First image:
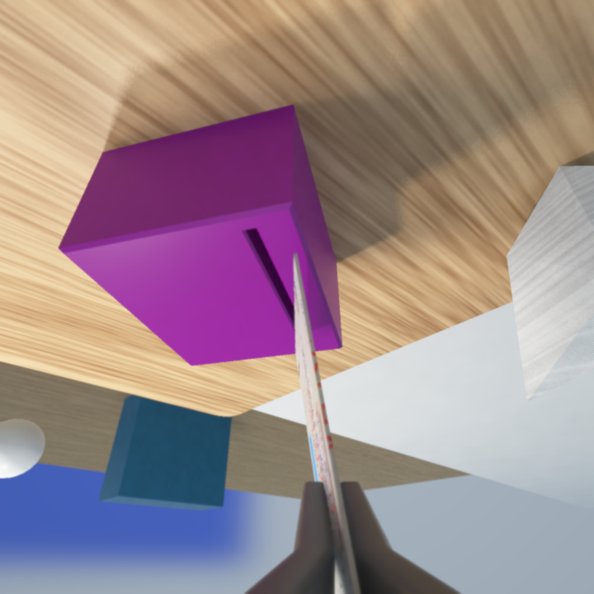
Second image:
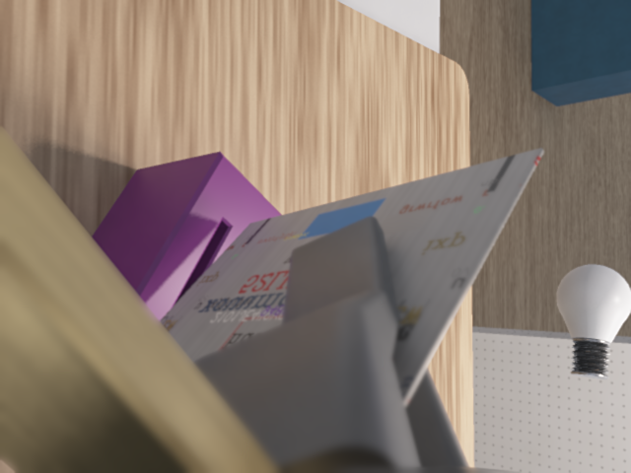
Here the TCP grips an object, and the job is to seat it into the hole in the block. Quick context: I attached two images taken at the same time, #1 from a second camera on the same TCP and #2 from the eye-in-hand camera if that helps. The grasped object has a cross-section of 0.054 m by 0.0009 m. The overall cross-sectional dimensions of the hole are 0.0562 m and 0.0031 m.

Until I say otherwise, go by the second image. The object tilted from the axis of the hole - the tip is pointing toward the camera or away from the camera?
away
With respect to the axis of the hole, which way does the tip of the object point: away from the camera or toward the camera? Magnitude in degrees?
away, 7°
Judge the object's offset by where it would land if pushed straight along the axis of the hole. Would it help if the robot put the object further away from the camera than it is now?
Yes
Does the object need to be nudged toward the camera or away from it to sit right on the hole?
Away from it
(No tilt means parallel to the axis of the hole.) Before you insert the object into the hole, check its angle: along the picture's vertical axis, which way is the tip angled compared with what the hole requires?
Down
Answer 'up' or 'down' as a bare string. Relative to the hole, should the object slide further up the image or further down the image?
down
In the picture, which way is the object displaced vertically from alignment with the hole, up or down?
Up
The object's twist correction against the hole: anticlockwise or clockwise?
The twist correction is anticlockwise.
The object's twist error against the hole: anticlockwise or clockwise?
The twist error is clockwise.
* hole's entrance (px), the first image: (281, 292)
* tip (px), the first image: (296, 312)
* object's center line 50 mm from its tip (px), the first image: (324, 486)
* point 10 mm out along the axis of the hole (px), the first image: (280, 319)
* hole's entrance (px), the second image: (178, 309)
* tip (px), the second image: (187, 292)
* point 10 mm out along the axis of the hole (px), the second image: (202, 311)
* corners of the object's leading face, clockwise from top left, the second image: (246, 226), (248, 228), (116, 372), (113, 369)
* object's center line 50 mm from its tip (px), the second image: (319, 276)
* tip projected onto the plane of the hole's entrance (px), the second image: (173, 291)
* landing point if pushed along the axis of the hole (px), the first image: (296, 295)
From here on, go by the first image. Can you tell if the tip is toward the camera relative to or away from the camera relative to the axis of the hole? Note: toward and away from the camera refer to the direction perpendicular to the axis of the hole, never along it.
away
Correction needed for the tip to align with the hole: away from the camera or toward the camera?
toward
